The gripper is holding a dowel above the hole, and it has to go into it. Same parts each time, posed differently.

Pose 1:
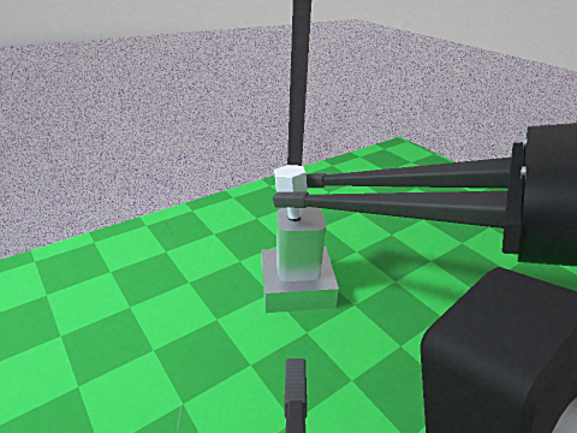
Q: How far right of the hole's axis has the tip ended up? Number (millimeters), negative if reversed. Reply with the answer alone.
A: -1
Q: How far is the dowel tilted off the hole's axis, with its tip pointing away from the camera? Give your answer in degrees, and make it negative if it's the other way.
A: -7

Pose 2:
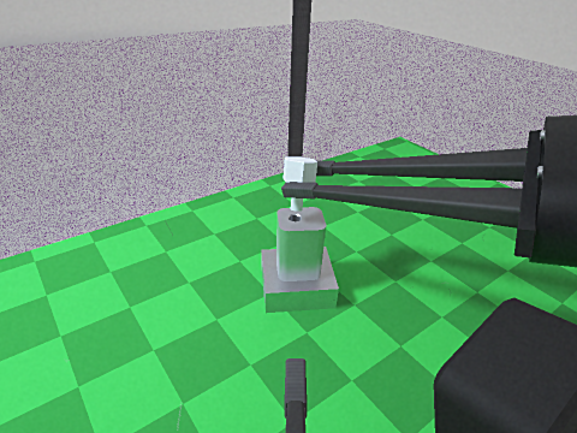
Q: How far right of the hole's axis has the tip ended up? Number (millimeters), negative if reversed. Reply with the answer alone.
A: +1
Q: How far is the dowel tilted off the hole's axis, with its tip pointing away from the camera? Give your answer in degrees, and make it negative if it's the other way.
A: -18

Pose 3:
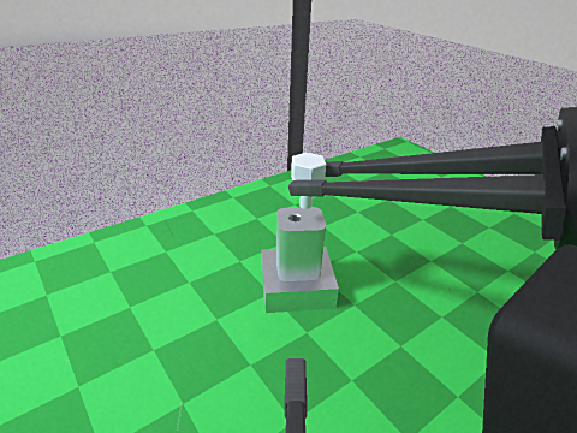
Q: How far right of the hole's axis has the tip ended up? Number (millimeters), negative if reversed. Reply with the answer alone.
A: +6
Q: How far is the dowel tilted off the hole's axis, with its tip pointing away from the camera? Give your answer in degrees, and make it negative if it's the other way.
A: 0

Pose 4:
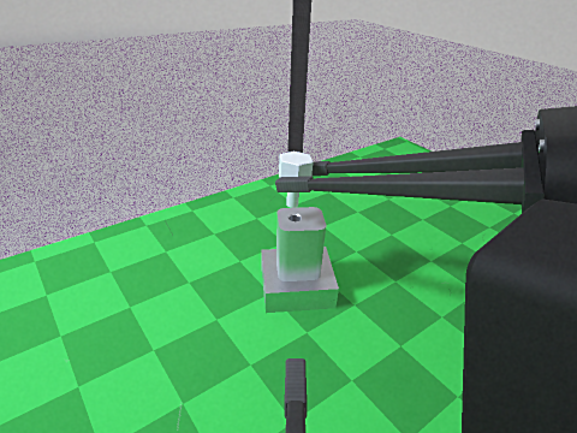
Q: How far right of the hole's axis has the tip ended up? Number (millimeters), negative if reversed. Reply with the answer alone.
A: -2
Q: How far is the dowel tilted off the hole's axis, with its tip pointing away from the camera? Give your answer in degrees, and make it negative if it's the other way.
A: -4

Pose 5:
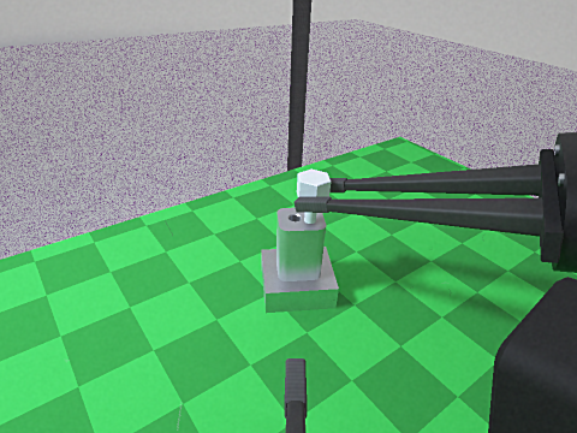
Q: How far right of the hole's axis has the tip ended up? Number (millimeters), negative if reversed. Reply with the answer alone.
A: +10
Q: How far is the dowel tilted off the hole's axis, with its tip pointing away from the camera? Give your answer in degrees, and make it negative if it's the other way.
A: -1
